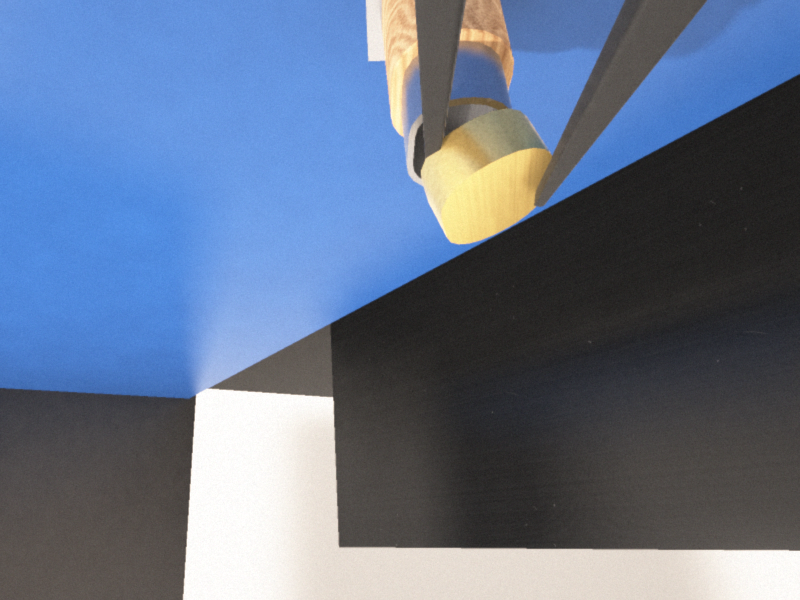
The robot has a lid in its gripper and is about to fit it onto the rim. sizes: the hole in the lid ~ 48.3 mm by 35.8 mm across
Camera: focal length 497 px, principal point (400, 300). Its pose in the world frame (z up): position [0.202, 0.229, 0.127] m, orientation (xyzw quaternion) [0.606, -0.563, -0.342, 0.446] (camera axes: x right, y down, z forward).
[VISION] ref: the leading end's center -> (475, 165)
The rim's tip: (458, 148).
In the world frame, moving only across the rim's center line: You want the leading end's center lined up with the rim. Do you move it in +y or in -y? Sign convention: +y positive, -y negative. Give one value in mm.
5.3

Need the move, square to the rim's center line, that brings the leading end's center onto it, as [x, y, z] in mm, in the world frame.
[0.0, 5.3, 0.0]

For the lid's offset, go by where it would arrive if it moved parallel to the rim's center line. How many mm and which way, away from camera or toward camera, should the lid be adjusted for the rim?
1.9 mm toward the camera.

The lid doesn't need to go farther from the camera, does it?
No, it doesn't.

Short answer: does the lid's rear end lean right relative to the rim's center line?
yes

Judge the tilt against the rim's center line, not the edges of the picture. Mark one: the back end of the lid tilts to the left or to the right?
right

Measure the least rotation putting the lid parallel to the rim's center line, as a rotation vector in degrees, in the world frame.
[-18, -2, 0]

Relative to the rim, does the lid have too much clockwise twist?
No.

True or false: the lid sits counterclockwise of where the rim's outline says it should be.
True.

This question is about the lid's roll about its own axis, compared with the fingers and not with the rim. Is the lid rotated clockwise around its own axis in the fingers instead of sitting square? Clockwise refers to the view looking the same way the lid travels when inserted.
no

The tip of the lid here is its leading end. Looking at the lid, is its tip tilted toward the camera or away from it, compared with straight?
toward

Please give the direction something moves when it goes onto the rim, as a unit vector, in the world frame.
[0.00, 0.00, -1.00]
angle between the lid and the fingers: 90 degrees
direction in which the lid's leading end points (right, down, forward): [-0.40, -0.86, 0.33]
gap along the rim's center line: 6.8 mm
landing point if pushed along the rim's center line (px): (472, 149)
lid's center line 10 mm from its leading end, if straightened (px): (479, 189)
